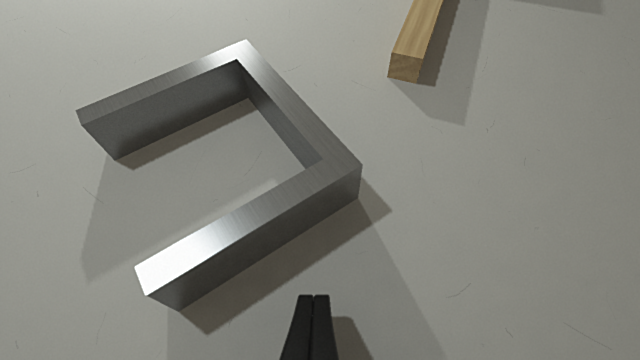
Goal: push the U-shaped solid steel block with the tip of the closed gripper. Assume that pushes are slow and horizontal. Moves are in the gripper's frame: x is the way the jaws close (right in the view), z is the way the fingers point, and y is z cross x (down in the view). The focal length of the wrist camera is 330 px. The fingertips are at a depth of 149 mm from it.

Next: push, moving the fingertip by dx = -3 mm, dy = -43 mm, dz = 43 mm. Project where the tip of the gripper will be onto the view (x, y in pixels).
[310, 188]

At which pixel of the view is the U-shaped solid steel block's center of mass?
[240, 142]

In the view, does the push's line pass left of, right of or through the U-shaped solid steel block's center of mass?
Right of it

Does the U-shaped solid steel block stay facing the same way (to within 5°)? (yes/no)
no

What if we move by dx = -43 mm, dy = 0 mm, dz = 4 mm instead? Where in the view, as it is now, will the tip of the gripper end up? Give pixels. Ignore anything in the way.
[221, 300]
